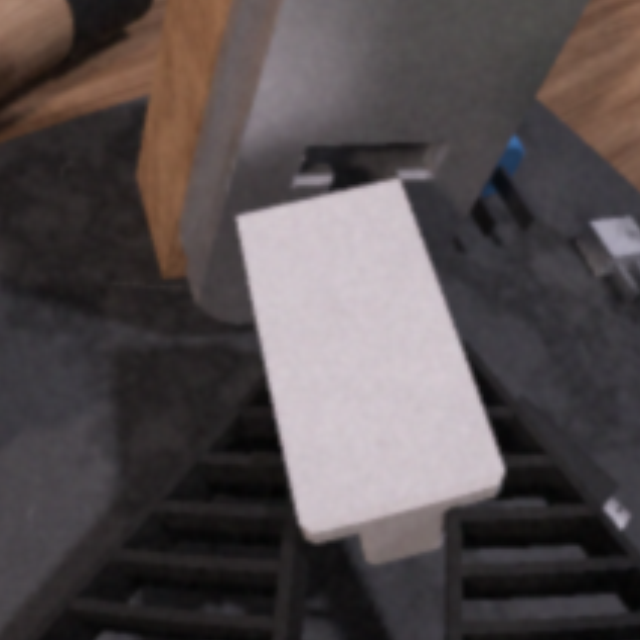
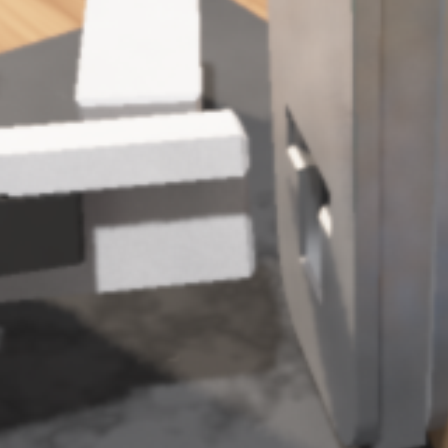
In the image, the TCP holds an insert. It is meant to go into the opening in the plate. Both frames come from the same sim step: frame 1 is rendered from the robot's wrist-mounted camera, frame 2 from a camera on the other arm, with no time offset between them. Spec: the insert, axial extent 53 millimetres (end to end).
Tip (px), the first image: (324, 242)
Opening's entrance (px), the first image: (357, 200)
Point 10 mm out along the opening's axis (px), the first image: (377, 242)
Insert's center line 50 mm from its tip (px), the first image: (402, 518)
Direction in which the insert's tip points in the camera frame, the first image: [-0.22, -0.75, 0.62]
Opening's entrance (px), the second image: (308, 215)
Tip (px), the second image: (247, 195)
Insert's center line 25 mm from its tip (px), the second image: (103, 208)
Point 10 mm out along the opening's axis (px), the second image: (251, 225)
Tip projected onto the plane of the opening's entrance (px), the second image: (295, 187)
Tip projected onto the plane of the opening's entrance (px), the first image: (309, 205)

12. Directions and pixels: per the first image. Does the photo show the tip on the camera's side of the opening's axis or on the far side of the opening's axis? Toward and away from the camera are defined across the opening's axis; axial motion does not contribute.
Camera's side

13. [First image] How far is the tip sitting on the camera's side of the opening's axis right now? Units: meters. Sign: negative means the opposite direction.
0.0049

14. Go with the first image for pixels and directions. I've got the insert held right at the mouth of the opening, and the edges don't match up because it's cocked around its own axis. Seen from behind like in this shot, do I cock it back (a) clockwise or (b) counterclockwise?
a

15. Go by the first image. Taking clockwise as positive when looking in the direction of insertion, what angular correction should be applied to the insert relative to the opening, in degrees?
22°

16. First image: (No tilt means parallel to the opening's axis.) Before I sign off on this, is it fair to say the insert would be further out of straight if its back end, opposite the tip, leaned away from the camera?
No

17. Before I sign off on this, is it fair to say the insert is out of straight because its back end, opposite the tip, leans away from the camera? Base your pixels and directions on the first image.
No

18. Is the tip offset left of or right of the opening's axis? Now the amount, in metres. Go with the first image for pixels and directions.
Left, 0.0083 m

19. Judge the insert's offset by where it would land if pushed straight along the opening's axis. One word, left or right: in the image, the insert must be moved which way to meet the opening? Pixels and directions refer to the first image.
right

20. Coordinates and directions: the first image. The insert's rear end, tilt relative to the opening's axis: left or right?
Left

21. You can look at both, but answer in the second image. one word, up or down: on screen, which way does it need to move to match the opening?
down
